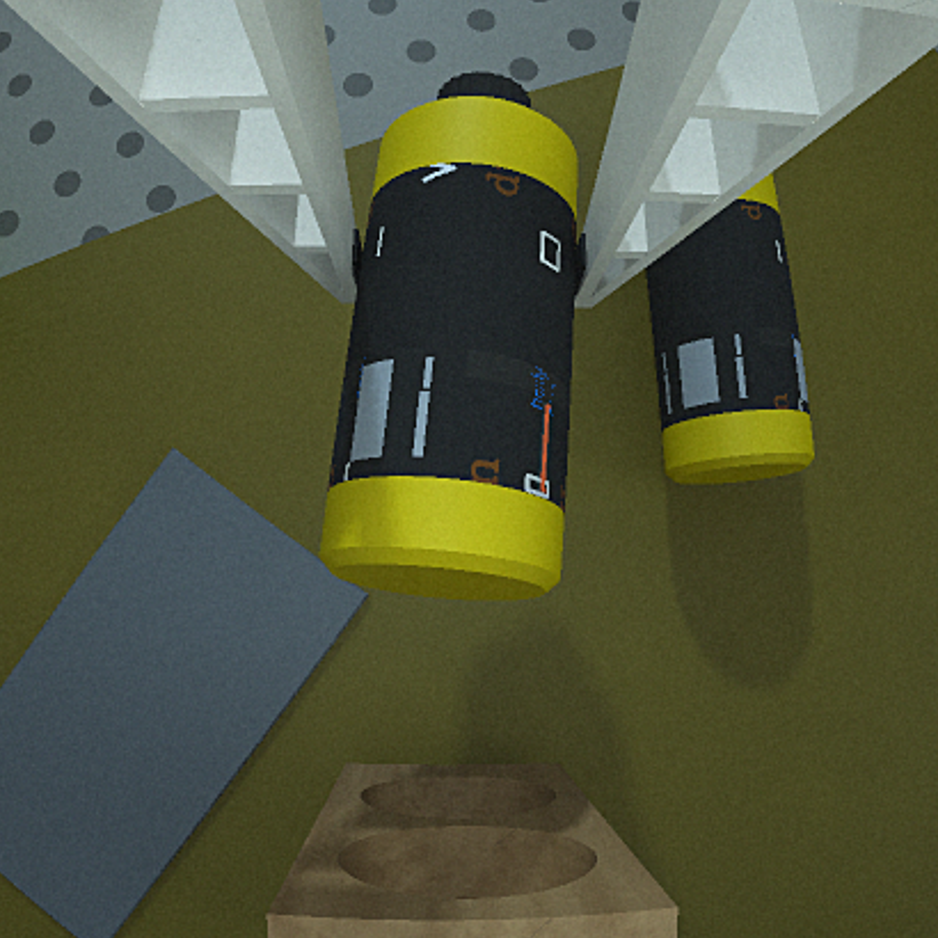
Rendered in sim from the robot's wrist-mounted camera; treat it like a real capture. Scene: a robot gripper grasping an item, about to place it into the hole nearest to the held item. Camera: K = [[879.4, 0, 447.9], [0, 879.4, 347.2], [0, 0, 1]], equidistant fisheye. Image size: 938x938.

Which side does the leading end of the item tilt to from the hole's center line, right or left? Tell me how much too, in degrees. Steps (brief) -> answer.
Leading end at (438, 584)
50 mm back along its center line: (466, 287)
If it were straight, that would be at (439, 269)
The difference has a component of 27.1 px right
At about 6.05 px/mm, that's 27.1 / 6.05 = 4.5 mm
Its tail end leans asin(4.5 / 50) = 5° that way, so its leading end points left
Answer: Left, 5°

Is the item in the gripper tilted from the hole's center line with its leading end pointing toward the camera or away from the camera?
Toward

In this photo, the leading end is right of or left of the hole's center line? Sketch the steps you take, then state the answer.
Leading end at (438, 584), hole at (467, 857)
Gap along the axis ≈ 42.6 mm
Pushed straight in, it lands at (437, 858)
Its miss has a component of 29.8 px left
Scale that way ≈ 6.69 px/mm
Offset = 29.8 / 6.69 = 4.5 mm
Answer: Left
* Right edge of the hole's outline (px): (595, 853)
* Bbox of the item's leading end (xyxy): [331, 564, 545, 600]
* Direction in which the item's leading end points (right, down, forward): [-0.09, 0.91, -0.40]
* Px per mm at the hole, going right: 6.7
